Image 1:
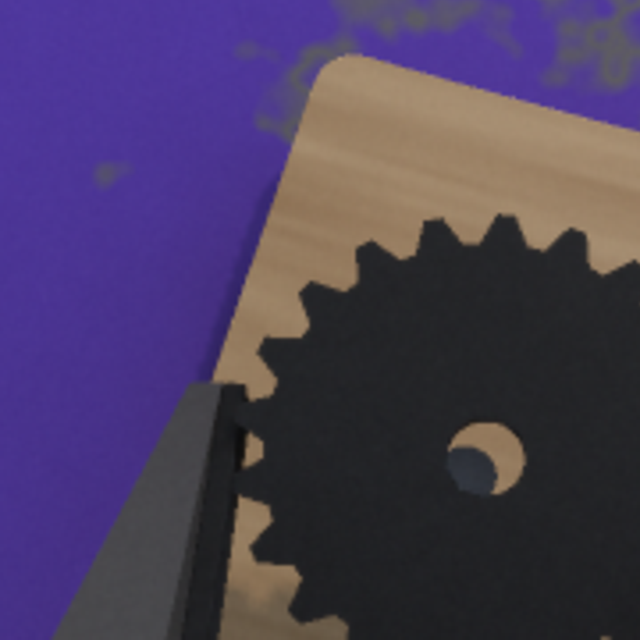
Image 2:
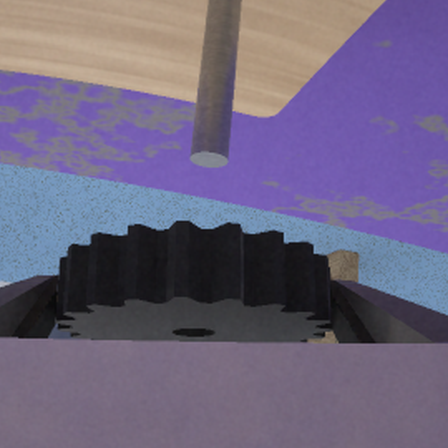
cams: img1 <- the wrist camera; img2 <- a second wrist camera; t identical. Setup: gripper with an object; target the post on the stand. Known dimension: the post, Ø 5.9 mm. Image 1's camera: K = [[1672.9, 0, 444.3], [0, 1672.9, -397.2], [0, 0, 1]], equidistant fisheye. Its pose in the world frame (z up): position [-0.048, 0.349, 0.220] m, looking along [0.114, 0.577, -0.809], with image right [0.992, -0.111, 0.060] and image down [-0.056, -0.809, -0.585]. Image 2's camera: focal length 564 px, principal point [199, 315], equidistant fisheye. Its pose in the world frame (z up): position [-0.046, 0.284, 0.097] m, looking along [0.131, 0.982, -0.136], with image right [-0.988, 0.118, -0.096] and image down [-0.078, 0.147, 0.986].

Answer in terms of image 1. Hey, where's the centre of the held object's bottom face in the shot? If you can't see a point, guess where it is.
[485, 459]

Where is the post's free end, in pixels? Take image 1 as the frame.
[464, 476]

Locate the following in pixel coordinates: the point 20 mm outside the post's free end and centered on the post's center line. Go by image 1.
[482, 451]

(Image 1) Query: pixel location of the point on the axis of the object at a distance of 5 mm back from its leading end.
[485, 457]

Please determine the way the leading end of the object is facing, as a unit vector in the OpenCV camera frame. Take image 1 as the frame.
[0.02, 0.51, 0.86]

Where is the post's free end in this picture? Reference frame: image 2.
[208, 160]

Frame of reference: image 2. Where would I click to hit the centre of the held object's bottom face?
[194, 272]

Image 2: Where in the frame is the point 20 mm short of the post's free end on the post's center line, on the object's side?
[196, 287]

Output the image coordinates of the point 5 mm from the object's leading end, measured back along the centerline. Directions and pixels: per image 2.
[194, 305]

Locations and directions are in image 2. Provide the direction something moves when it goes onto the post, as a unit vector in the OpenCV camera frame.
[0.10, -0.99, 0.14]

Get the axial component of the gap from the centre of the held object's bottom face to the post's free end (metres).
0.0179

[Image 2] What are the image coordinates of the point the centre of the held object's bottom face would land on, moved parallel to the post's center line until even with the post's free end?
[206, 158]

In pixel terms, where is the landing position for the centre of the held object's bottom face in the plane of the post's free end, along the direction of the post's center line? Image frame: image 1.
[469, 480]

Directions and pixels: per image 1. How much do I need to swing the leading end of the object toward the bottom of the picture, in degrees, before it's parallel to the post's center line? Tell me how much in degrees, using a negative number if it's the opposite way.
5

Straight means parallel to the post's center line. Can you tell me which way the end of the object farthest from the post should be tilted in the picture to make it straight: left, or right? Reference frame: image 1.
Right

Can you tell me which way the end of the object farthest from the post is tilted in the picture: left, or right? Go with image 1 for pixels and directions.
Left
